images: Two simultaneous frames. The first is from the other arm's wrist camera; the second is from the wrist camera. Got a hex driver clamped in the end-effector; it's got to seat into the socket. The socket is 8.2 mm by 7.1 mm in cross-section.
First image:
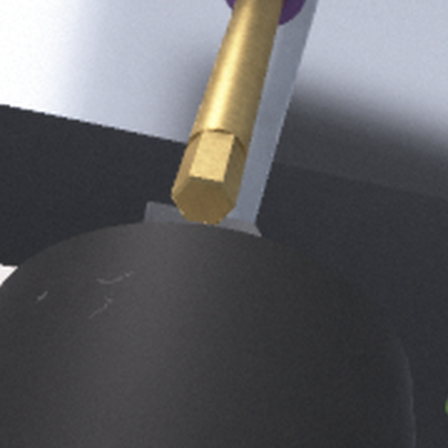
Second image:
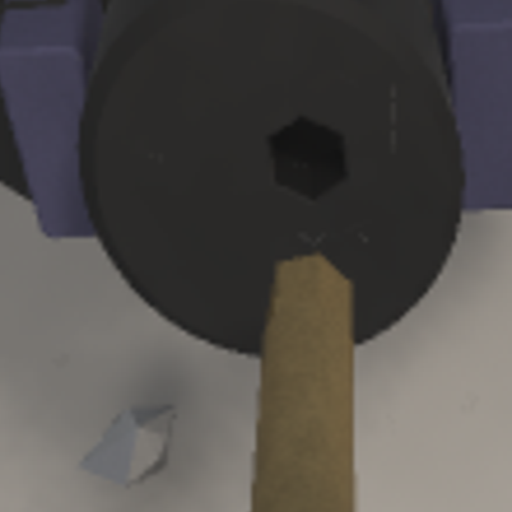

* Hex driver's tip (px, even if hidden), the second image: (310, 290)
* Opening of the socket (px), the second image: (307, 160)
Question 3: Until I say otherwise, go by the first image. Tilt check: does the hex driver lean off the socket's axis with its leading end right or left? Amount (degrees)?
Left, 1 degree
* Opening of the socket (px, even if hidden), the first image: (157, 355)
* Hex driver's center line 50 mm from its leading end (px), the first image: (256, 15)
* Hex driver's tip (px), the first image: (202, 203)
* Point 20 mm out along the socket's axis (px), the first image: (191, 217)
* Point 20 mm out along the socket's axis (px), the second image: (311, 248)
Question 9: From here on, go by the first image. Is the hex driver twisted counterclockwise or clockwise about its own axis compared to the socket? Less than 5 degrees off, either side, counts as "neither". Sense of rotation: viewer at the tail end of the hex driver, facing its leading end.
Clockwise
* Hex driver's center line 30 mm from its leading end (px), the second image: (304, 474)
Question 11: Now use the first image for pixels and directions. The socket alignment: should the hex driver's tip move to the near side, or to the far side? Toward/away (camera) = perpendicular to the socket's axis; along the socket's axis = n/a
Near side
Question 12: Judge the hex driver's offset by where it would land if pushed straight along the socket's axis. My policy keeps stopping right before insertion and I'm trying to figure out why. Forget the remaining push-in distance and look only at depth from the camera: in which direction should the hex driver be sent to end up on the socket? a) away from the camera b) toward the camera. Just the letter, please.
b
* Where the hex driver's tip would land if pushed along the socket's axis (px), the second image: (306, 176)
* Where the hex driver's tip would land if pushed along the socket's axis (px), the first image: (163, 367)
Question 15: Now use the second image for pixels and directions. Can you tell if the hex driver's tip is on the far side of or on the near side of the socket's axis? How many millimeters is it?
Far side, 1.6 mm
